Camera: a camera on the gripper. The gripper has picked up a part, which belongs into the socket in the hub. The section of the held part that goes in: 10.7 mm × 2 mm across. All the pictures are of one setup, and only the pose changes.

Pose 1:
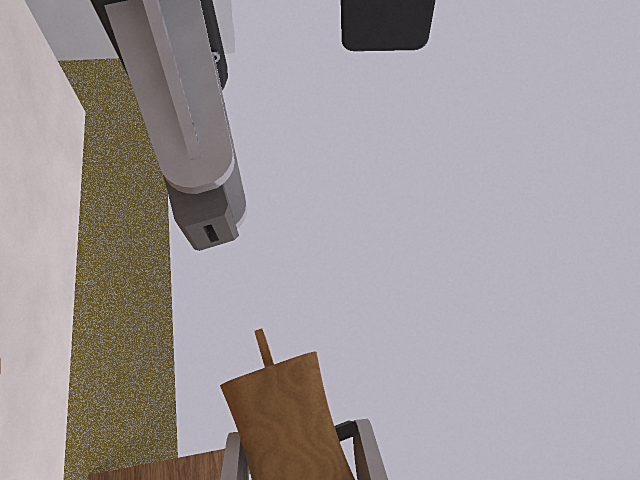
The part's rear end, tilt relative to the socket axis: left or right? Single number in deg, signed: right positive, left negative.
0

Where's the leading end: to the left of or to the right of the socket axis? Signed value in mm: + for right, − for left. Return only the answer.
4.8

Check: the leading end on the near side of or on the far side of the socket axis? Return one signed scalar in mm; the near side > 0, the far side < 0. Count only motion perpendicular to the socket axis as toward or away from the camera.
-1.6

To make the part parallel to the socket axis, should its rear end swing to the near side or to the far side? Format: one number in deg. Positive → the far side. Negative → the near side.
0
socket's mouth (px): [211, 233]
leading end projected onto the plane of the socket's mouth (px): [229, 231]

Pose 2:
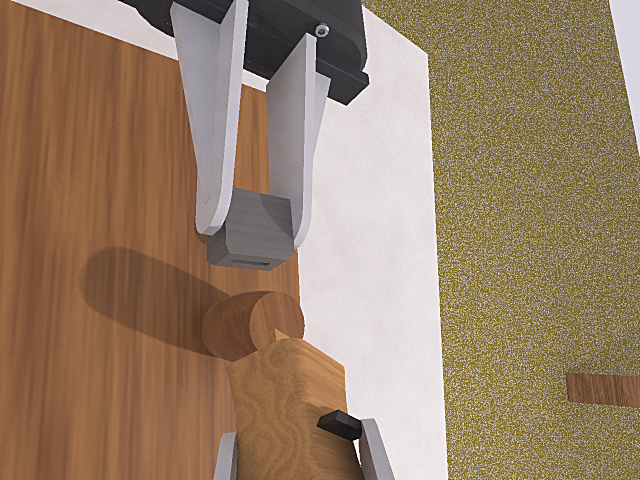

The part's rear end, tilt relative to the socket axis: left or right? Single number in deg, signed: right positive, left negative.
2

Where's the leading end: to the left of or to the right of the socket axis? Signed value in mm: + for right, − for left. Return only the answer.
7.7

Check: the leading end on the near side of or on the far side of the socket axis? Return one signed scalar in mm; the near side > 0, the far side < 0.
-4.4

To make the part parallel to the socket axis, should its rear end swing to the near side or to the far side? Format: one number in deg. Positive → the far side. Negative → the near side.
22
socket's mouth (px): [250, 262]
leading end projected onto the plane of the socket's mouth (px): [278, 265]

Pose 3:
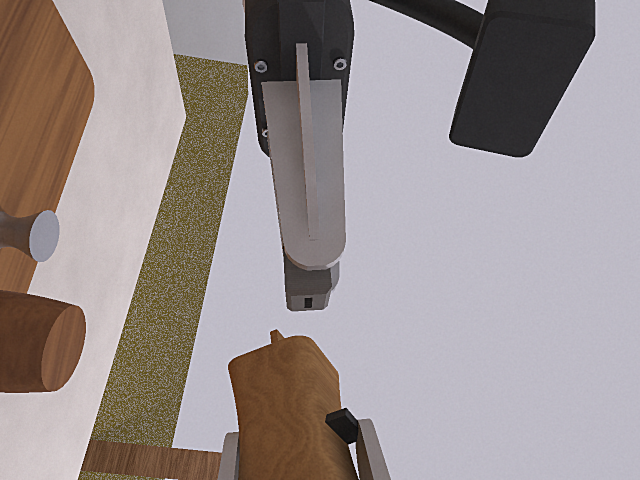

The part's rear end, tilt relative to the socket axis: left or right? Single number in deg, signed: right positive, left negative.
6

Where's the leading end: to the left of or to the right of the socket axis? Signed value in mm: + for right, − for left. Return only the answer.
-8.1

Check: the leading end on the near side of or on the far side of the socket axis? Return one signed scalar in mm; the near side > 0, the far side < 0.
8.3

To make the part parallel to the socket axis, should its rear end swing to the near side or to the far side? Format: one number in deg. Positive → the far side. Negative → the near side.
22
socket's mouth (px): [308, 303]
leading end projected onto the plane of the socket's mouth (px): [280, 296]

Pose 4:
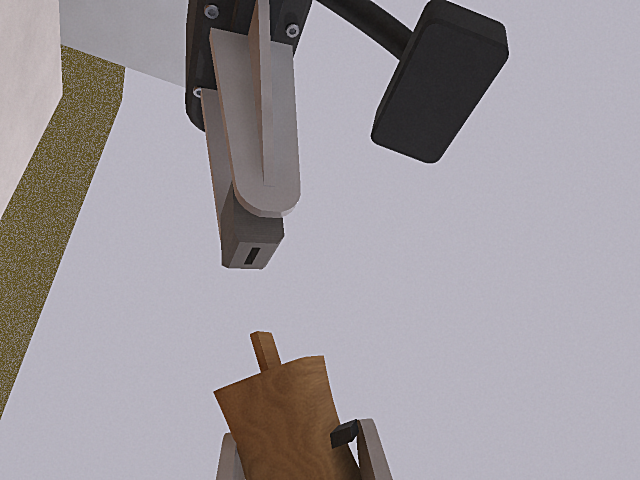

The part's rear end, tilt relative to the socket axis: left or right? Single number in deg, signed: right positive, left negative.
13

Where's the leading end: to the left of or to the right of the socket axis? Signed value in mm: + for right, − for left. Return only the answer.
1.1

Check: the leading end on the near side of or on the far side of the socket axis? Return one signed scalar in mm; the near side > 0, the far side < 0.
4.4

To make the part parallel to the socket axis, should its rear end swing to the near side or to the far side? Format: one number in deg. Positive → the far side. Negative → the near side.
-6
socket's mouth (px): [251, 256]
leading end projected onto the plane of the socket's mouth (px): [255, 249]

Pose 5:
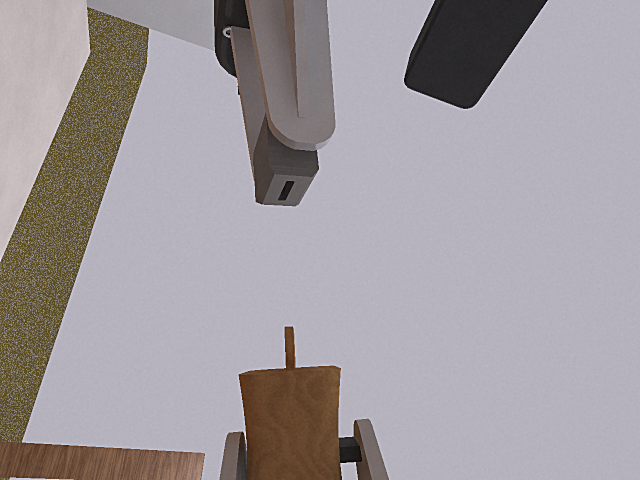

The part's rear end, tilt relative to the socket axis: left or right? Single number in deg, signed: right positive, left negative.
-2

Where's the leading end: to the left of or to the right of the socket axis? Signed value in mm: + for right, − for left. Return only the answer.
-1.6

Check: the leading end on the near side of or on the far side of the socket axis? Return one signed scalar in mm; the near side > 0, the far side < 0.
0.4

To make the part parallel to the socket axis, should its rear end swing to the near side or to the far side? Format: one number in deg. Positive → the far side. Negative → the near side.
-7
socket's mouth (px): [285, 191]
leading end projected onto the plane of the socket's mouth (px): [279, 190]

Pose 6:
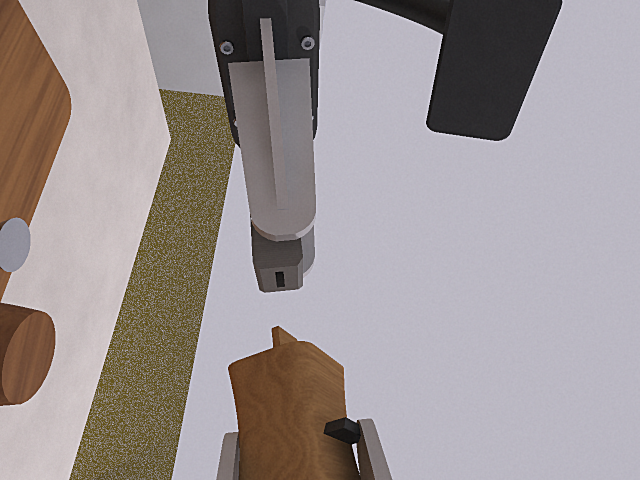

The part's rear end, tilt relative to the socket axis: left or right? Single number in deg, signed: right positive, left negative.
2

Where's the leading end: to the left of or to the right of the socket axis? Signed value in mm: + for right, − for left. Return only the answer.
0.0

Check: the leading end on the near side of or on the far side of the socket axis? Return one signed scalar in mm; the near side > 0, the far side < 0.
0.1

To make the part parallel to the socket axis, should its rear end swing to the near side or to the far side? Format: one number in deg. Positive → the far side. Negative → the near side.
10
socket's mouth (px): [280, 279]
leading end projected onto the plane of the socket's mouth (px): [280, 279]

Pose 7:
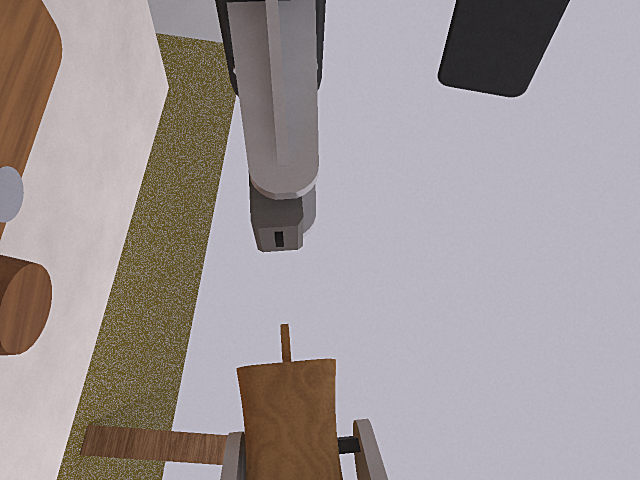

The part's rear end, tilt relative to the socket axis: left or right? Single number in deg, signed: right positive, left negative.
0

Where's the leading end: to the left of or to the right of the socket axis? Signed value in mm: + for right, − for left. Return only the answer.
0.0

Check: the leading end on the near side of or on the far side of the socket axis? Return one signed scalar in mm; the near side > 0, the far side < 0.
0.0

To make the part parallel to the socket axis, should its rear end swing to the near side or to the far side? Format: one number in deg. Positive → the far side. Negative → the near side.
0
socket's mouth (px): [279, 239]
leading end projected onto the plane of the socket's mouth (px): [279, 239]

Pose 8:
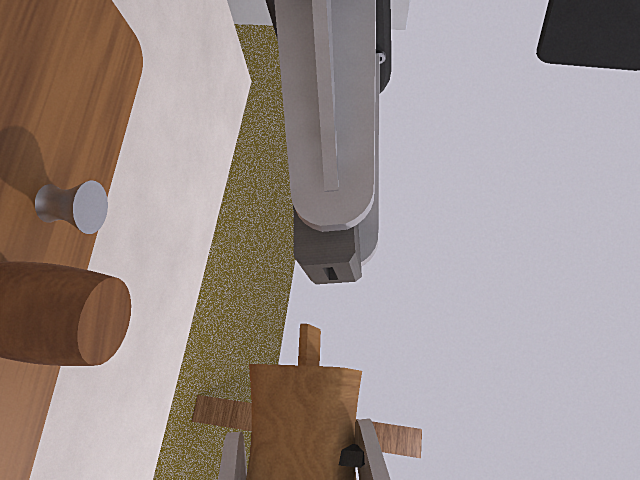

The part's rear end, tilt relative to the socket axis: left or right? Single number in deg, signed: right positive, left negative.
-4

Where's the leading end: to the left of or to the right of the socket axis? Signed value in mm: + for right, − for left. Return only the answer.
-5.2

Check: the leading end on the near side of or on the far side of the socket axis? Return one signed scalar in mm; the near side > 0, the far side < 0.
-9.7

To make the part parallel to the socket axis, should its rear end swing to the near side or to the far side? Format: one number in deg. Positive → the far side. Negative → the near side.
-2
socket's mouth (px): [330, 274]
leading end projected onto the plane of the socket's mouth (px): [309, 284]
